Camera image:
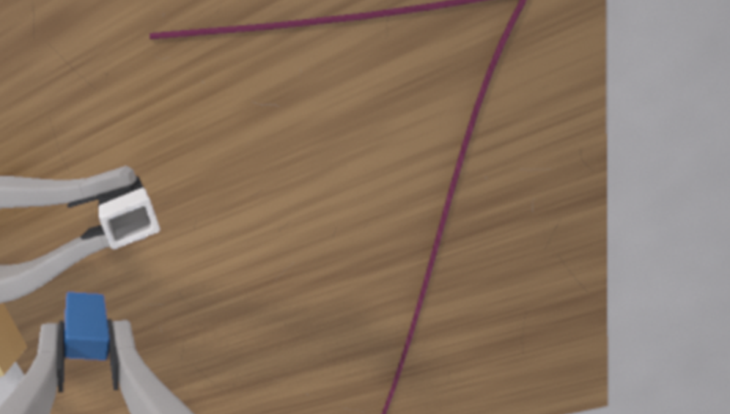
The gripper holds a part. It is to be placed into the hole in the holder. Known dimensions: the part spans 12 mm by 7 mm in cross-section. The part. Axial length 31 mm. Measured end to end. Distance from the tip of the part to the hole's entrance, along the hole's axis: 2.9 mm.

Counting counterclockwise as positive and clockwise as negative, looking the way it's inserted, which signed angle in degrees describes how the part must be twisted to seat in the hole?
27.1°

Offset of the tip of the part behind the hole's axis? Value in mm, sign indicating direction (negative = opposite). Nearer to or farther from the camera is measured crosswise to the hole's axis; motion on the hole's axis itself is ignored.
23

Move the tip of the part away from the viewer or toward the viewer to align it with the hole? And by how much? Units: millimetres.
toward, 23 mm

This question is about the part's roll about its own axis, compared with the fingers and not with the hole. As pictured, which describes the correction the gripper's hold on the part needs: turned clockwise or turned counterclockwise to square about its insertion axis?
It needs to be turned counterclockwise.

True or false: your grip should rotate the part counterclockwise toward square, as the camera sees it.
True
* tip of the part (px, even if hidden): (84, 302)
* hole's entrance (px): (130, 224)
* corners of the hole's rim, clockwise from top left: (106, 221), (145, 205), (153, 228), (115, 242)
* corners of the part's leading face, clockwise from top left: (68, 293), (102, 295), (100, 311), (67, 309)
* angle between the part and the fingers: 0.0°
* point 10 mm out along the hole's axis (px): (132, 234)
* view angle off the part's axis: 24.2°
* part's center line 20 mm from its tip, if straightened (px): (84, 331)
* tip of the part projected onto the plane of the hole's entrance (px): (84, 298)
